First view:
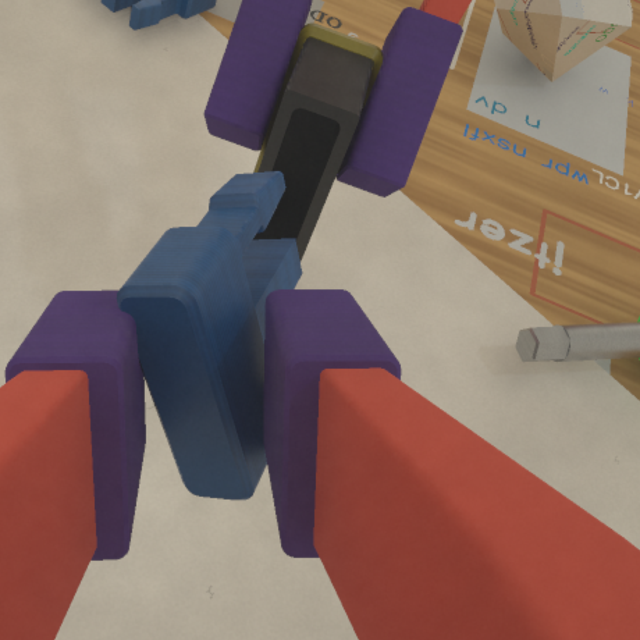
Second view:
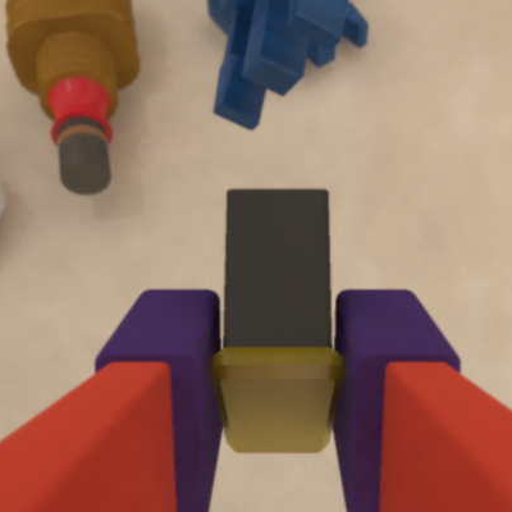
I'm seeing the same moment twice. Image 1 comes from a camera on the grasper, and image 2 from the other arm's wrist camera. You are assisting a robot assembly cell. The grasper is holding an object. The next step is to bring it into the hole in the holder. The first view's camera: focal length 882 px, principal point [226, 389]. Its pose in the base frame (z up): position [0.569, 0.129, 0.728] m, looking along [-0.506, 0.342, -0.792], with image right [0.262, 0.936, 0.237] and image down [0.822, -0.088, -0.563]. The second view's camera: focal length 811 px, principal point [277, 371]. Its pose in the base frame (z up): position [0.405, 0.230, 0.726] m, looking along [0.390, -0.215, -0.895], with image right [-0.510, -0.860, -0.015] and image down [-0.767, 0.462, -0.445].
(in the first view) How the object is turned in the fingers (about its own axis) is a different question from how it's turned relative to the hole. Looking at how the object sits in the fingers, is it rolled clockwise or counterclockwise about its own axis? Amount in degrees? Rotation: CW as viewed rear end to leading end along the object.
counterclockwise, 15.1°
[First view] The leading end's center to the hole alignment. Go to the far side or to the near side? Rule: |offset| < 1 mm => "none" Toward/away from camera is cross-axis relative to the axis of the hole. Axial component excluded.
far side
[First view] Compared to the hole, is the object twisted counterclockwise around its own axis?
yes
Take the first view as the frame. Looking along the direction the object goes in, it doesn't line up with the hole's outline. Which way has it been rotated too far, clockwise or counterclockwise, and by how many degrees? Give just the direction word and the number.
counterclockwise 29.9
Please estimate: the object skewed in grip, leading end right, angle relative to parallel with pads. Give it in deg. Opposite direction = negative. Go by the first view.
21.8
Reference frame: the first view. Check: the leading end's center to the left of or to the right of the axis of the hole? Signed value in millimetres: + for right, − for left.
1
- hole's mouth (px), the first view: [290, 191]
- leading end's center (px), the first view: [276, 255]
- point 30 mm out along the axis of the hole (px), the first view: [256, 292]
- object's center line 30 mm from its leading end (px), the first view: [203, 377]
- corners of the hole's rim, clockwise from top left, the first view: [294, 105], [343, 123], [286, 265], [244, 250]
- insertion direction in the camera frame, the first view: [0.22, -0.68, 0.70]
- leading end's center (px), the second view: [271, 79]
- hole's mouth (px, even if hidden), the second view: [277, 254]
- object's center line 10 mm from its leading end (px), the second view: [280, 26]
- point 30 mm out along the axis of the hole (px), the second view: [277, 86]
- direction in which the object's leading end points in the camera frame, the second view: [-0.14, 0.93, -0.33]
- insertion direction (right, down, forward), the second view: [0.00, 0.94, -0.33]
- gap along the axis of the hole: 27 mm
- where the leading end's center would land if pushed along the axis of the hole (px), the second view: [271, 235]
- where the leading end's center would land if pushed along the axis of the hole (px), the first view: [305, 166]
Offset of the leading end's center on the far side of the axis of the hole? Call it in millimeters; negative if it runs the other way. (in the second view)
-6
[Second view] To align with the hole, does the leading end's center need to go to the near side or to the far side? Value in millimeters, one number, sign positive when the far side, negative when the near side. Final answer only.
6
